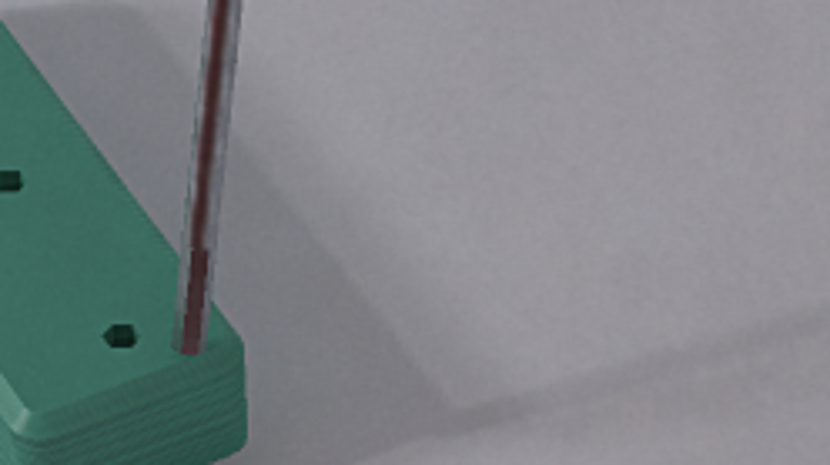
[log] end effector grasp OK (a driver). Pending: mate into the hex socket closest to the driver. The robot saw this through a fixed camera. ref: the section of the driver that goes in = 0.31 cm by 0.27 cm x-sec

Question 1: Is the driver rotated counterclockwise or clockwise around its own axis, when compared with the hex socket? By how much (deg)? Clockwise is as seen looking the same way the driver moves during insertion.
Unclear from this view: probably between 9.0 degrees clockwise and 23.0 degrees counterclockwise. I'd look again from closer, or from another side.
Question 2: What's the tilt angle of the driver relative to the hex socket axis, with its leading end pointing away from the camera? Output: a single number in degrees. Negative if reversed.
-25.0
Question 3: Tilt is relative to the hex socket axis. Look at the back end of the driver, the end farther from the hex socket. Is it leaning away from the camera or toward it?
Away
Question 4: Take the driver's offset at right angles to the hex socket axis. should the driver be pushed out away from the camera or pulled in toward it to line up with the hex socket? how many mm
pushed out away from the camera, 3 mm
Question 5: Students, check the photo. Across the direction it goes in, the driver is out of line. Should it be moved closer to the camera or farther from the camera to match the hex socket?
Farther
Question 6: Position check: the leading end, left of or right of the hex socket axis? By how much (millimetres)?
Right, 6 mm
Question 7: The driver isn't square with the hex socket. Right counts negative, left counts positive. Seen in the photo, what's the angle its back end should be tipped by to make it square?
9.2°
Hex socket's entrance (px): x=121, y=336
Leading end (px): x=188, y=351
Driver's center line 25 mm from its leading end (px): x=216, y=78
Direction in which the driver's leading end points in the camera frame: [-0.12, 0.94, 0.32]
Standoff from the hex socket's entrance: 1 mm
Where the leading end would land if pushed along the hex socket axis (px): x=188, y=357
